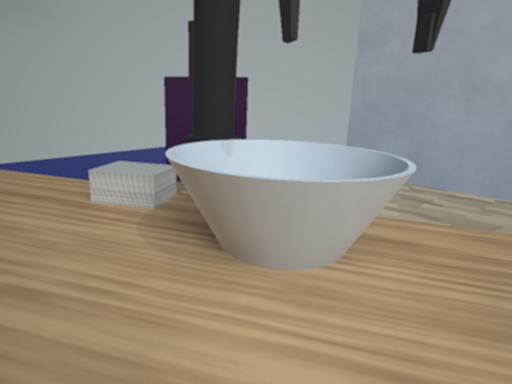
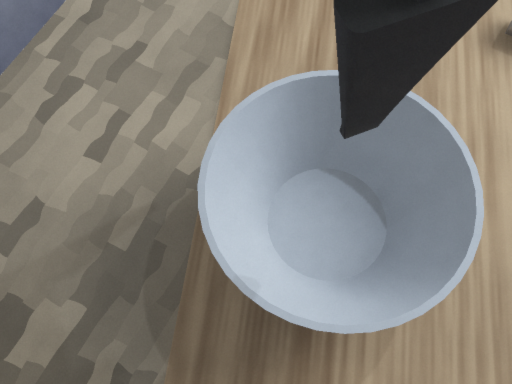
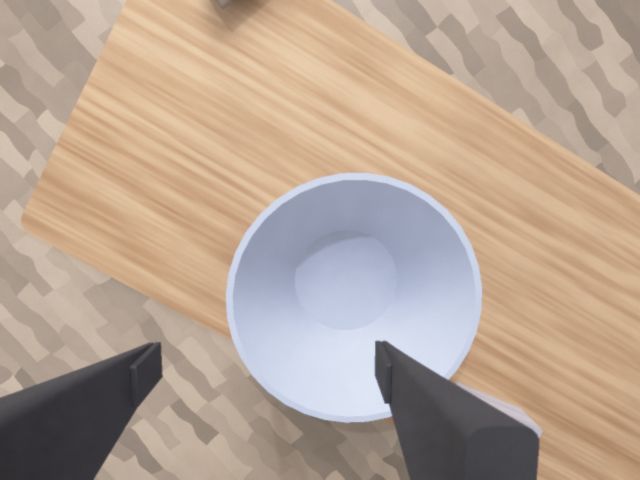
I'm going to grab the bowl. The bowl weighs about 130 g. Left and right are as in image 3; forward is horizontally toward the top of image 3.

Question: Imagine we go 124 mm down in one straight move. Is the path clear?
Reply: No
